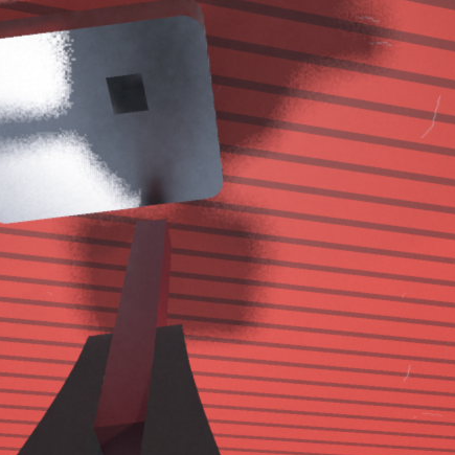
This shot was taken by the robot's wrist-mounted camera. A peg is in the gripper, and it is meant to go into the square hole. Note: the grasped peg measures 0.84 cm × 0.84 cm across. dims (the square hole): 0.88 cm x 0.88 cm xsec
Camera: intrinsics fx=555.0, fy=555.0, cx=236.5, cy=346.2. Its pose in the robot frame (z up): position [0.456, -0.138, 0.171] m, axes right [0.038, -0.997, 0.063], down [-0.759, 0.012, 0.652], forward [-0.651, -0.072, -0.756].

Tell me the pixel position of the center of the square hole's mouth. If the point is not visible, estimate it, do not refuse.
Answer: [127, 94]

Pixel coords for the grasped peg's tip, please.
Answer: [154, 234]

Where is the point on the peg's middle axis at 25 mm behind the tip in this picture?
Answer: [148, 276]

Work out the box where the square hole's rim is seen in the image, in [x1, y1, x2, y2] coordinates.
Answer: [105, 73, 148, 114]

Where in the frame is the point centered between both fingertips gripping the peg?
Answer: [138, 338]

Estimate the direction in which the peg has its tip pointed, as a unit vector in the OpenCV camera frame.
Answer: [-0.07, -0.57, 0.82]

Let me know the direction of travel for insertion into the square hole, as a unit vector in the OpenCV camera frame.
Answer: [-0.06, -0.65, 0.76]

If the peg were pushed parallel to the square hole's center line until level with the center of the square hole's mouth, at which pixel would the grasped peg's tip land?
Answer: [155, 221]

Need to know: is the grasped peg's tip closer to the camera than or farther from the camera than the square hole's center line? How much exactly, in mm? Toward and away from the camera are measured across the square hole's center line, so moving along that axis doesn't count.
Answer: 32.8 mm farther

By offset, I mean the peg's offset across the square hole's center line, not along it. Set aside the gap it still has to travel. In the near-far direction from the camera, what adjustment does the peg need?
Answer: Move it nearer the camera.

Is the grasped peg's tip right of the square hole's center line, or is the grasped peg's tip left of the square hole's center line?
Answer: right

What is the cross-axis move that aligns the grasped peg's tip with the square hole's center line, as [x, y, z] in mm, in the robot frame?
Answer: [34.8, 4.9, 0.0]

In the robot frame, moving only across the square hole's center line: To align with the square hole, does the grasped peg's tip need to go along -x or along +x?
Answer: +x

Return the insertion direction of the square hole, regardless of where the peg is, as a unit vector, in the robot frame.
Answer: [0.00, 0.00, -1.00]

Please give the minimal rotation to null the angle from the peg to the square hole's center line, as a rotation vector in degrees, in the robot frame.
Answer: [0, -6, 0]

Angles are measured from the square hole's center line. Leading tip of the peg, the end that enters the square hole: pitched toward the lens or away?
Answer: Away

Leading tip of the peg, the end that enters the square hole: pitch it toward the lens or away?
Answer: Toward the lens

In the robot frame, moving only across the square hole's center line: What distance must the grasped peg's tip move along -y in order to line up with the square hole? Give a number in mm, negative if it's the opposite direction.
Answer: -4.9

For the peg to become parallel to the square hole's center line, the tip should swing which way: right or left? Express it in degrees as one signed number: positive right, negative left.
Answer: -1

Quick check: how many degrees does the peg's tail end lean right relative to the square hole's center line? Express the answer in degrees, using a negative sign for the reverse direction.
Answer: -1

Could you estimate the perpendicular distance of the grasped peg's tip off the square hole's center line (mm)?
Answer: 35.1
